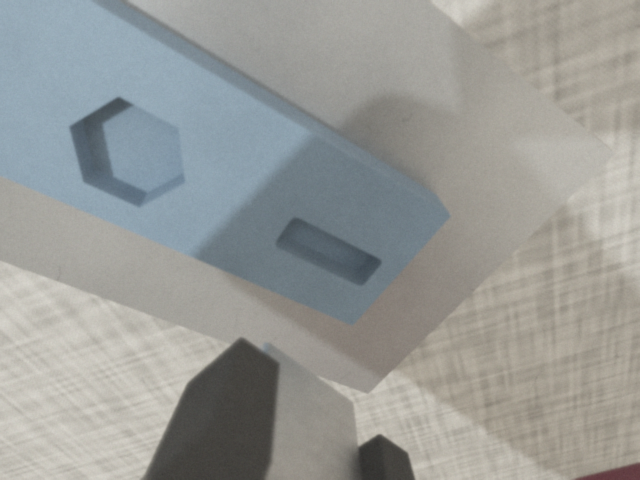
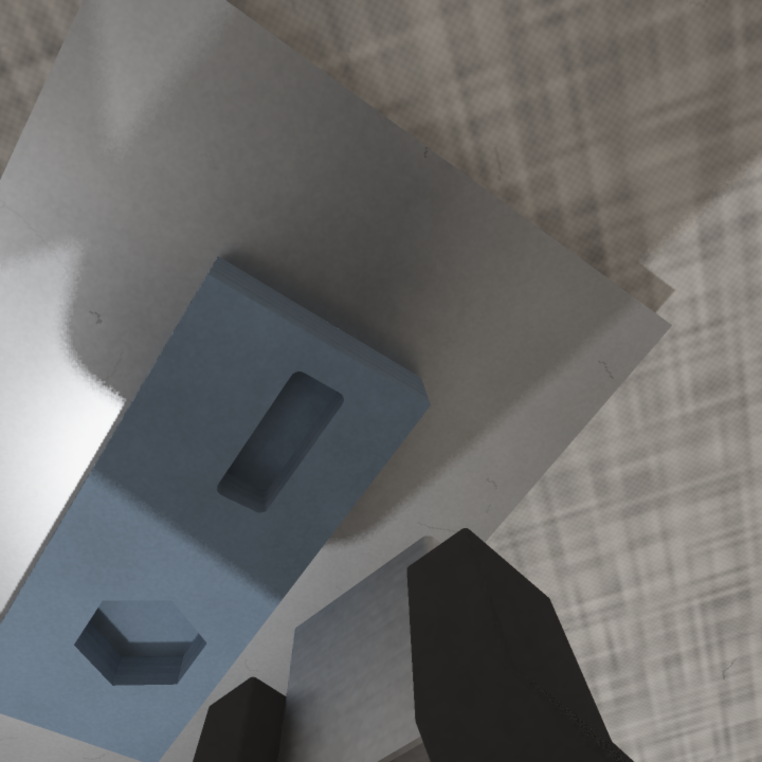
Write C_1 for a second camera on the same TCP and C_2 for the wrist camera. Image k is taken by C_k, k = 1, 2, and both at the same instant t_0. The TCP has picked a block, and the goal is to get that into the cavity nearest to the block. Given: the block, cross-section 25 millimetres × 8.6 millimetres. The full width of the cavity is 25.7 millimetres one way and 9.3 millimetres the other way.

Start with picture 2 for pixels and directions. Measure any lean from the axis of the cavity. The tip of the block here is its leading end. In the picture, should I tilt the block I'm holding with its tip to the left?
Yes

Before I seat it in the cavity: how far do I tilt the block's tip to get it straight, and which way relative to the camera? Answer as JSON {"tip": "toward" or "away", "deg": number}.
{"tip": "away", "deg": 5}

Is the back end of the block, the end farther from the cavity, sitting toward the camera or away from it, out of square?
Away from it

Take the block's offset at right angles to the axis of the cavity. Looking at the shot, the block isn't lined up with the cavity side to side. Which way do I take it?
Left

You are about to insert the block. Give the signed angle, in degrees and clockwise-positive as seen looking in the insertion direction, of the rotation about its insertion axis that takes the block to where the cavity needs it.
-12°

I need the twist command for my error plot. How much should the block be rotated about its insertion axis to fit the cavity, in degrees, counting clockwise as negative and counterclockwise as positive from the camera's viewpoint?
12°

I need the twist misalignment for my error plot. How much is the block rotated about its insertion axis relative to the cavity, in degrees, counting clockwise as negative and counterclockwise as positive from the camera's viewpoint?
-12°

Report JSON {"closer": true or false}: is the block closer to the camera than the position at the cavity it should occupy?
{"closer": false}

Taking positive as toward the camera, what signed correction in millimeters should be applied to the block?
+9 mm
